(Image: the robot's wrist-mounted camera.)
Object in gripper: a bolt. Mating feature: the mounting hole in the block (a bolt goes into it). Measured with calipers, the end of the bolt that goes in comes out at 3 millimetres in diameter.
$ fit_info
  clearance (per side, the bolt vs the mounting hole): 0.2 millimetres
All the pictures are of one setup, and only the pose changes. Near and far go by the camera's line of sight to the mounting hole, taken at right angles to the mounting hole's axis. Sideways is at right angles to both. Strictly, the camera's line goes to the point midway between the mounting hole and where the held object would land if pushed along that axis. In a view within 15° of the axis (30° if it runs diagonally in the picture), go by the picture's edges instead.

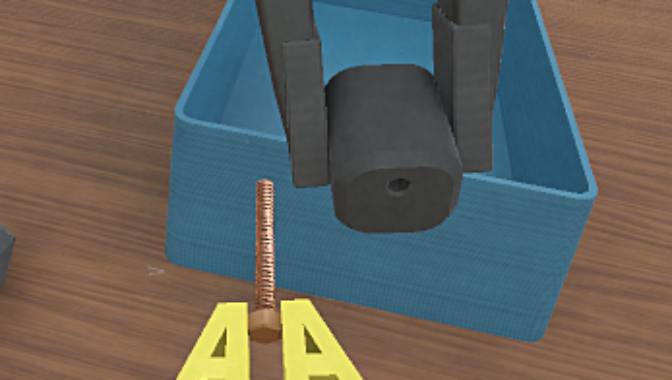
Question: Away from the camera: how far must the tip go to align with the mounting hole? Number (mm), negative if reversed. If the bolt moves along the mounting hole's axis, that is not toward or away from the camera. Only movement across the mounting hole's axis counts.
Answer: 5.0

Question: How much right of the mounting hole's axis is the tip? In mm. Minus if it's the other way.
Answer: -21.8

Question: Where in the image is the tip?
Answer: (264, 184)

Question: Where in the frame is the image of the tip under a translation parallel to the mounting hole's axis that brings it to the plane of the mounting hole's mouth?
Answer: (264, 183)

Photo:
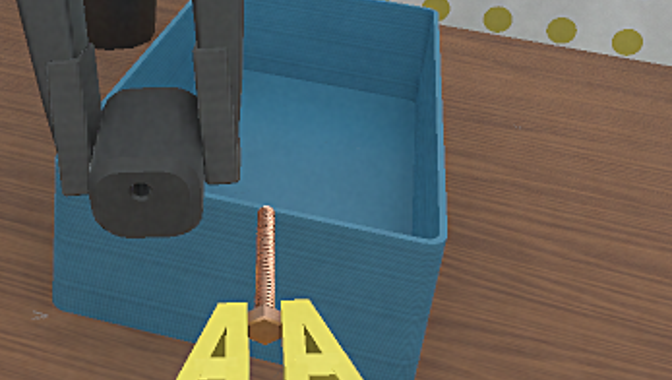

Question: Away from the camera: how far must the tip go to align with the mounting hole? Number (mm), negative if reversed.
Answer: 9.2

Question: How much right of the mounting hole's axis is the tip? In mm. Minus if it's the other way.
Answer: 22.4

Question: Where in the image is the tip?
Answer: (266, 212)

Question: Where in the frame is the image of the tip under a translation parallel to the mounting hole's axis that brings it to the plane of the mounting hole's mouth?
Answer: (264, 161)

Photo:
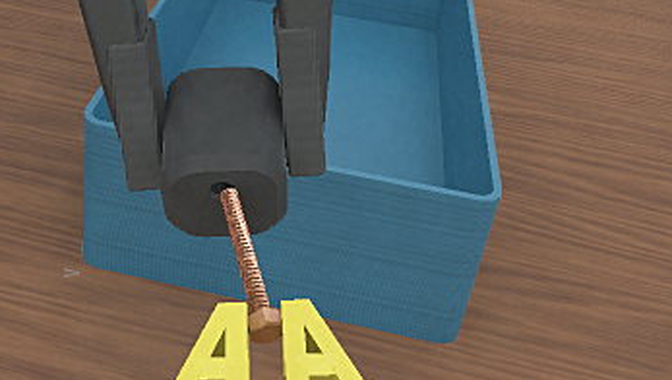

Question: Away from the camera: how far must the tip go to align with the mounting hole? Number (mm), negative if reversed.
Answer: 0.3

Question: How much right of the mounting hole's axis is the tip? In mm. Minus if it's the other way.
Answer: 1.2

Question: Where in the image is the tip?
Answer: (228, 193)

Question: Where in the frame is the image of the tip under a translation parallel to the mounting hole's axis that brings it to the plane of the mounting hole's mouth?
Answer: (228, 190)

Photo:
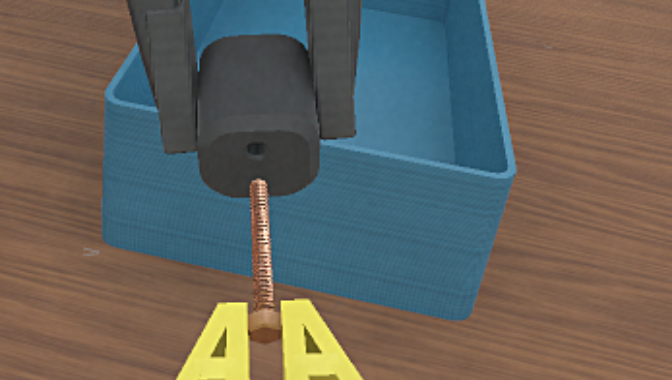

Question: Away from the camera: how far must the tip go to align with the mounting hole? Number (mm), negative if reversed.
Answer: 0.0

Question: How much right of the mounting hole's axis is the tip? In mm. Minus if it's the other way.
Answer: 0.0

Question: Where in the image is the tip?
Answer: (258, 184)

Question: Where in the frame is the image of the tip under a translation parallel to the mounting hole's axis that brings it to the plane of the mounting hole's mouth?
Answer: (256, 151)

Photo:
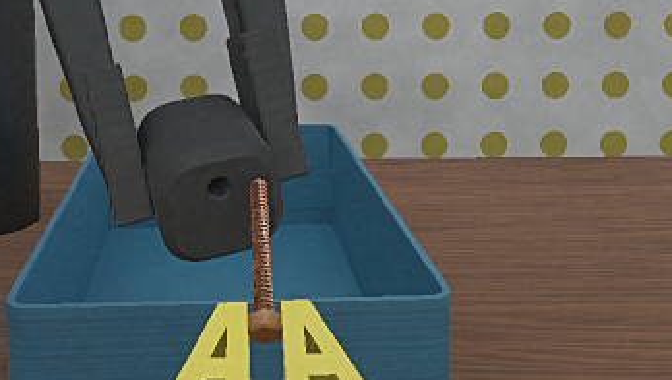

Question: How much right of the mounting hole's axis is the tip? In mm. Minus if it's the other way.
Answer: 5.9

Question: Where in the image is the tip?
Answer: (258, 184)

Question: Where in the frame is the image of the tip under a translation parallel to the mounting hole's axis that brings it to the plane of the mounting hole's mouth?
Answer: (255, 179)

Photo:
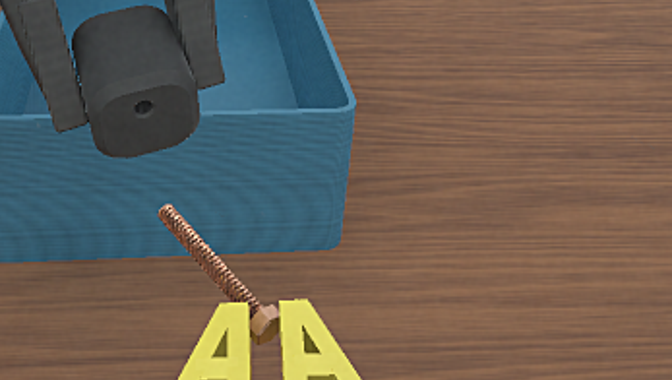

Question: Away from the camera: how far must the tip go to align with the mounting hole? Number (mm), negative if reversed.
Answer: 4.7

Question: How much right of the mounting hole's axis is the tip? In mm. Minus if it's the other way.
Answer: -1.8

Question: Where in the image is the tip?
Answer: (164, 210)

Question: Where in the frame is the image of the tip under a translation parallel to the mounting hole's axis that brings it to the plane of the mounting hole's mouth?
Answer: (129, 95)

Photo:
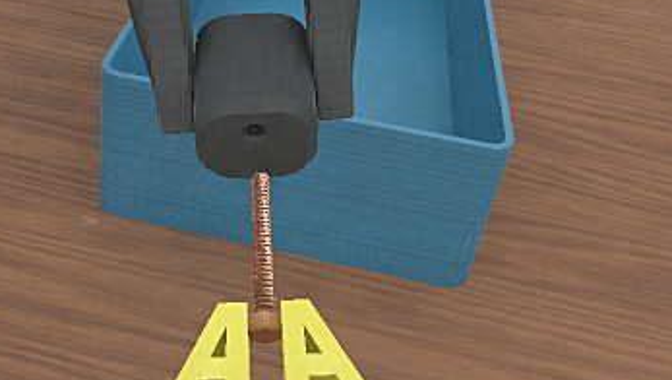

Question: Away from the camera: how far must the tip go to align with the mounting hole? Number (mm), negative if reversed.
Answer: -1.1

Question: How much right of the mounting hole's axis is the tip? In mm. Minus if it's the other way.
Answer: 0.7

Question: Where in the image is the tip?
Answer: (260, 177)

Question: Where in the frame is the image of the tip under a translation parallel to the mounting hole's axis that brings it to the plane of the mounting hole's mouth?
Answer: (258, 136)

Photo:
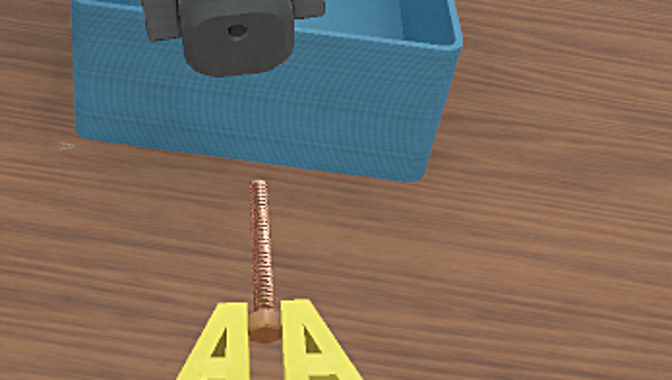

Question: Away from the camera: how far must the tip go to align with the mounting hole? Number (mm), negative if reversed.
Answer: -4.9

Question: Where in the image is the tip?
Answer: (258, 184)

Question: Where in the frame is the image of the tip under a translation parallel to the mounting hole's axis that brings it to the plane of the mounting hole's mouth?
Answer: (238, 50)
